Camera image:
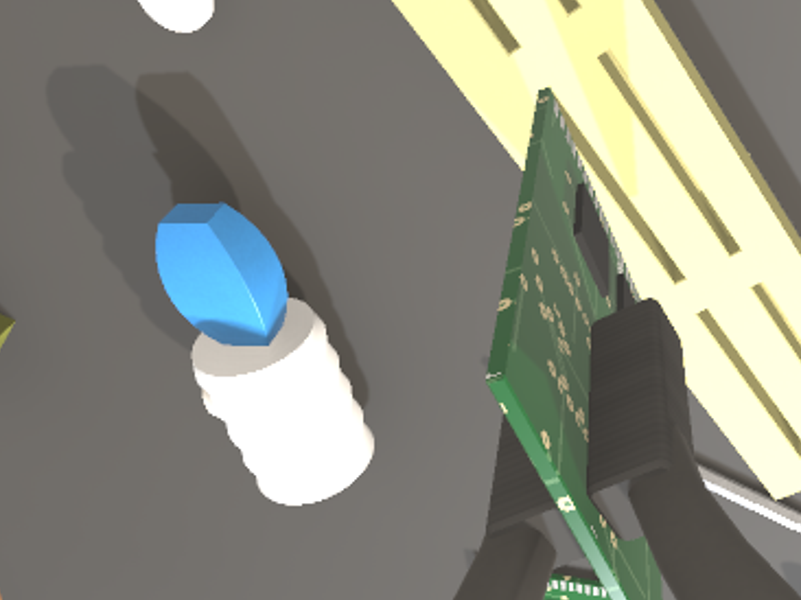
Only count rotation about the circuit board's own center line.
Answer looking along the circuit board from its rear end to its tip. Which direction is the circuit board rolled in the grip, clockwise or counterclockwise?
Clockwise

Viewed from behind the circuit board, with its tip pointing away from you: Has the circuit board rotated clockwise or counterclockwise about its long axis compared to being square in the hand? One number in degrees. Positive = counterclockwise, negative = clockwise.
-7
